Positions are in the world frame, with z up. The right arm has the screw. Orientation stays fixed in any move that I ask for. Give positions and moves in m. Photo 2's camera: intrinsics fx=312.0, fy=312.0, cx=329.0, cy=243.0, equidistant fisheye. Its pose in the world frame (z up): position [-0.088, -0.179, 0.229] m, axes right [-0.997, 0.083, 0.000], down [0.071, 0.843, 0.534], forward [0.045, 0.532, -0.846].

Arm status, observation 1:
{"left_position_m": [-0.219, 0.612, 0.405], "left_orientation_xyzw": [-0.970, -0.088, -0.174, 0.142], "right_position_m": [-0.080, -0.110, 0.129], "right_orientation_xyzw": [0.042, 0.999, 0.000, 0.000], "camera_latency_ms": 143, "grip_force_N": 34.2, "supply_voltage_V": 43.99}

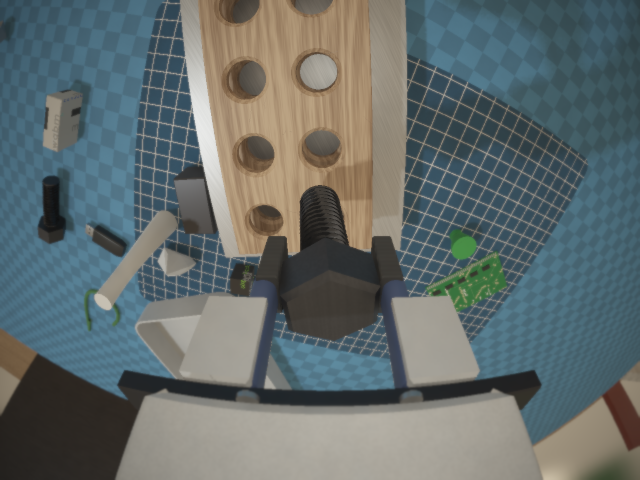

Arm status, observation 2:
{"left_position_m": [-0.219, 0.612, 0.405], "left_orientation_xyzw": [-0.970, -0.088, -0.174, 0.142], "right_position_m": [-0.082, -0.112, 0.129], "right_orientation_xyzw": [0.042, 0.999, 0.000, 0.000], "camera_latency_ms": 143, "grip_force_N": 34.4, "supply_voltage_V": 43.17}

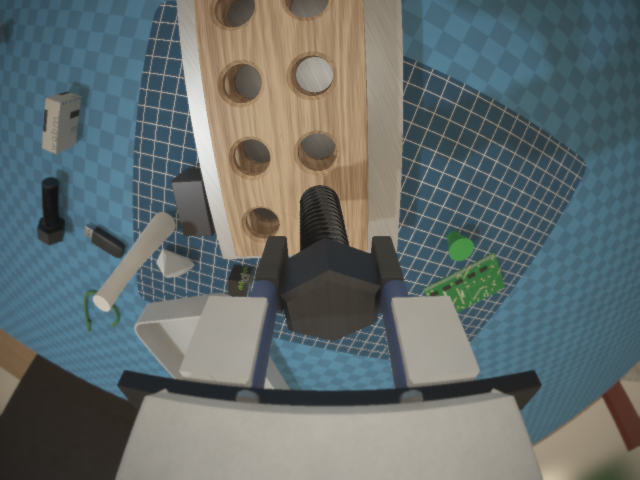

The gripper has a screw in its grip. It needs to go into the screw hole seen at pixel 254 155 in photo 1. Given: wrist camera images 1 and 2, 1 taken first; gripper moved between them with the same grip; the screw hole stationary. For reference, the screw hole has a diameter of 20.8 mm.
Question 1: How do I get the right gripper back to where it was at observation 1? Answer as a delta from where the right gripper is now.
[0.002, 0.002, 0.000]
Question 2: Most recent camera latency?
143 ms
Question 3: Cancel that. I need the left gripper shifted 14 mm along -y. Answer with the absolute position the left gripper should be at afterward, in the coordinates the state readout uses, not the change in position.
[-0.219, 0.598, 0.405]
